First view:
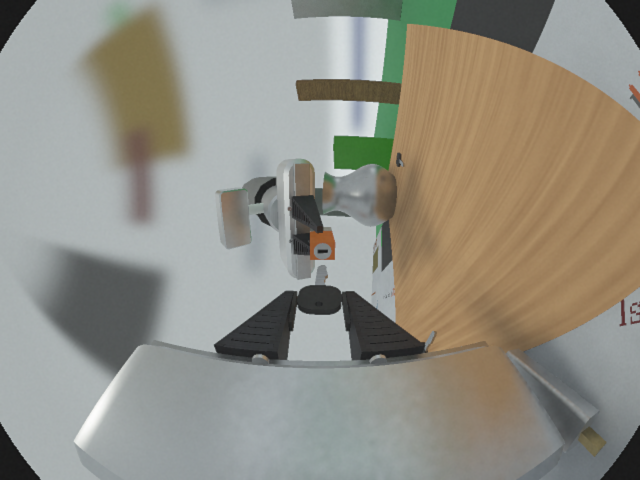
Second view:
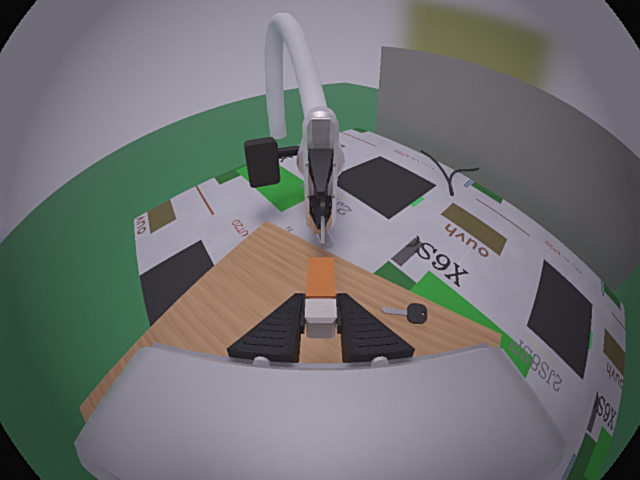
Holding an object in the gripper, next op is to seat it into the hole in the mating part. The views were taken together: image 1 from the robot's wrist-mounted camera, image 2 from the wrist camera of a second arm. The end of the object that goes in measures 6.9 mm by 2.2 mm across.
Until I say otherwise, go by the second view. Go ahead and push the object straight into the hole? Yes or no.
No. Swing the object's back end 6° farther from the camera, pivoting on its tip. Shift the object 1.3 mm left and 0.6 mm farther from the camera. Then slide it straight in.
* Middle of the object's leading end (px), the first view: x=323, y=266
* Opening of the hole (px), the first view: x=322, y=251
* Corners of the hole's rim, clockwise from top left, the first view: x=317, y=249, x=327, y=249, x=327, y=253, x=317, y=253
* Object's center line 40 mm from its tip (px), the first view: x=319, y=302
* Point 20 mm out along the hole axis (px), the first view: x=324, y=263
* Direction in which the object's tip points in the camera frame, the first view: [0.06, -0.33, 0.94]
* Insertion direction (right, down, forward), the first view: [-0.04, -0.33, 0.94]
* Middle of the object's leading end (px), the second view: x=322, y=244
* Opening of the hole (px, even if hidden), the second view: x=320, y=269
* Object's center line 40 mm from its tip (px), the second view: x=322, y=208
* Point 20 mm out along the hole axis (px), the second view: x=320, y=247
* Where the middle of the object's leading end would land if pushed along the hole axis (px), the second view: x=323, y=268
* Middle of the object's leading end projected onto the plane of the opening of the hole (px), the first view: x=321, y=253
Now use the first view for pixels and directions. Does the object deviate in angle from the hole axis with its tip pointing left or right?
Right
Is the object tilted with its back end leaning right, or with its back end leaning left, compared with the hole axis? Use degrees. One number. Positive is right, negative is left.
-6
